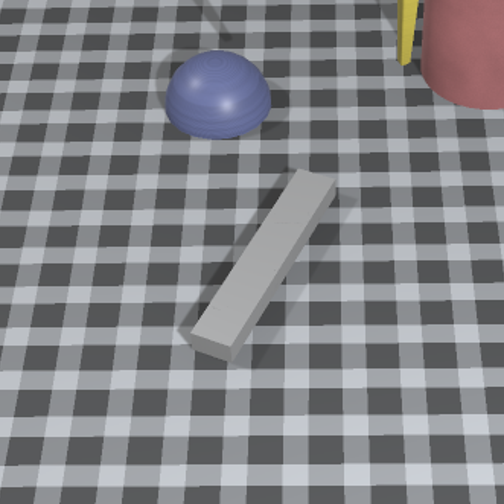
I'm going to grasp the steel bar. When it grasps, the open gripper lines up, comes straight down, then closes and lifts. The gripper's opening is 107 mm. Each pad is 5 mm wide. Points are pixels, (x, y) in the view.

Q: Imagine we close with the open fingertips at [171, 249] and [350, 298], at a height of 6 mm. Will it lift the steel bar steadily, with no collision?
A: Yes
